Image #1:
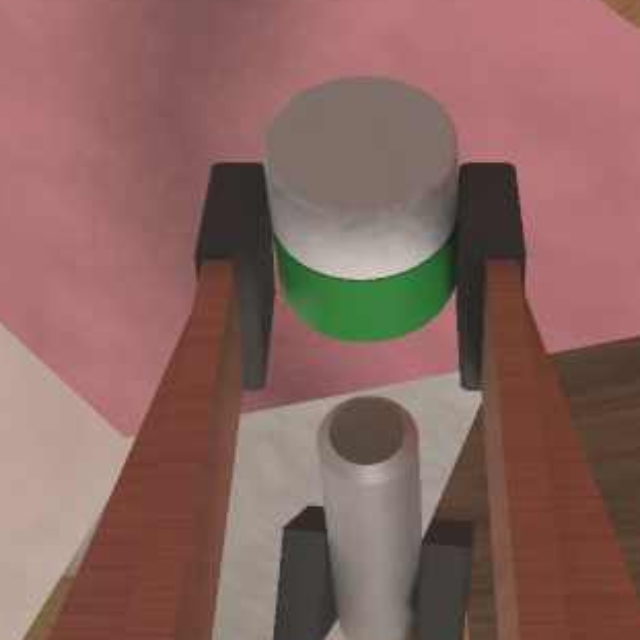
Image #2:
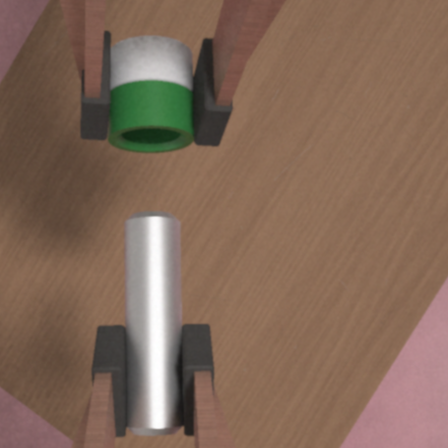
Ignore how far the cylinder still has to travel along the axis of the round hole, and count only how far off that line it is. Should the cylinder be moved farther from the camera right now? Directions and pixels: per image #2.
Yes
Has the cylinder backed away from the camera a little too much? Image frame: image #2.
No
